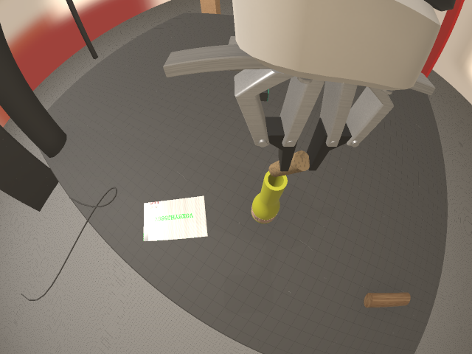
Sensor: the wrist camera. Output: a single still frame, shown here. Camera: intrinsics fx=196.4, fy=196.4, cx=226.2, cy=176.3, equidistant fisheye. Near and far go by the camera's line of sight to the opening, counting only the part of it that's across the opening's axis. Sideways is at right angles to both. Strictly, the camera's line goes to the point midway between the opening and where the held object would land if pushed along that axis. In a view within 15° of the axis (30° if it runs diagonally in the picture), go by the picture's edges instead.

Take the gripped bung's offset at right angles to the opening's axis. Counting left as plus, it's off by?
3.5 mm
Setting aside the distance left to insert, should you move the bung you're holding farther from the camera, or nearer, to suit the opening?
Nearer
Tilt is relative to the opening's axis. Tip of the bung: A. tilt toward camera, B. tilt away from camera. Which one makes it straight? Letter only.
A
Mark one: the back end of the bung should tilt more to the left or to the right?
left
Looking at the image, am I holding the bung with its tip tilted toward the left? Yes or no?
Yes
